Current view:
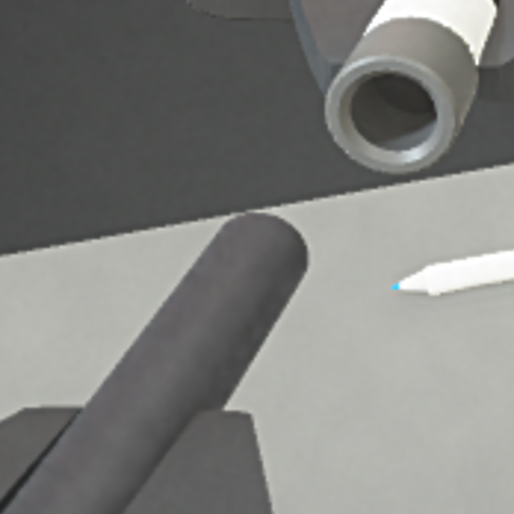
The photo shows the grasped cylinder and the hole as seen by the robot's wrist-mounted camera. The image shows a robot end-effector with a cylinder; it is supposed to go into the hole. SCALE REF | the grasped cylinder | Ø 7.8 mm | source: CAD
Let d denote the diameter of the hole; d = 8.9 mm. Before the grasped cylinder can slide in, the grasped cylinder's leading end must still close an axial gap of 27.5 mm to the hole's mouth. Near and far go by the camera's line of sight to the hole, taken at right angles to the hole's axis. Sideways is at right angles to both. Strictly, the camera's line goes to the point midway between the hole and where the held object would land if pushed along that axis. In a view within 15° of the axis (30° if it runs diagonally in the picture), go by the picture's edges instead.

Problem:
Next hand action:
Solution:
Shift the cylinder 0.39 cm right. Then guide it straight in.

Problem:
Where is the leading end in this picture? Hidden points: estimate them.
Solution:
(261, 254)

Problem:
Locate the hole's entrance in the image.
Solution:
(391, 117)

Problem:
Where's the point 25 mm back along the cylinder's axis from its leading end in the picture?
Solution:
(123, 456)

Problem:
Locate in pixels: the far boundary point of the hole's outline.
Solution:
(372, 150)

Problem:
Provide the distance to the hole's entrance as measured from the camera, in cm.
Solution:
14.4 cm

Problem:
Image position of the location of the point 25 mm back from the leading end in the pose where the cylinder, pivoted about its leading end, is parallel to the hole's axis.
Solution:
(129, 469)

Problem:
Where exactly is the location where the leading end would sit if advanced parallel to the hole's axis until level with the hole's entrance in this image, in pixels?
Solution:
(354, 102)
